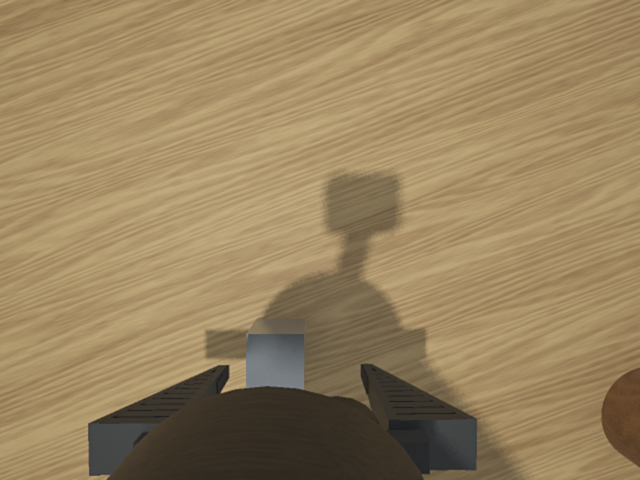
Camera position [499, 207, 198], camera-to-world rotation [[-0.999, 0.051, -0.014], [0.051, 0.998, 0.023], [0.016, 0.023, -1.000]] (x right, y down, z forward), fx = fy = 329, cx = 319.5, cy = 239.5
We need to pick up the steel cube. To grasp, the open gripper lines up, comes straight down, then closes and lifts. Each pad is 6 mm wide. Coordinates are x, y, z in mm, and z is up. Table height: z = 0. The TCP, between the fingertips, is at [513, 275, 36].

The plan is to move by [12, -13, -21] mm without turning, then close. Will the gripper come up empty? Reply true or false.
false

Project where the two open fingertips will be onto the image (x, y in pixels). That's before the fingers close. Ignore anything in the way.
[215, 333] and [332, 332]

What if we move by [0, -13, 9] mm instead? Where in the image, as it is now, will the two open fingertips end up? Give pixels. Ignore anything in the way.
[223, 351] and [361, 350]

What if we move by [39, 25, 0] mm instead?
[152, 424] and [283, 423]

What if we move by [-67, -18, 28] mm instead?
[372, 347] and [529, 346]

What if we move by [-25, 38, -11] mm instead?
[285, 431] and [406, 429]

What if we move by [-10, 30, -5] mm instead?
[255, 423] and [382, 422]

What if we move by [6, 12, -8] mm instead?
[223, 388] and [347, 386]

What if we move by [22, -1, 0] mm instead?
[185, 371] and [316, 370]
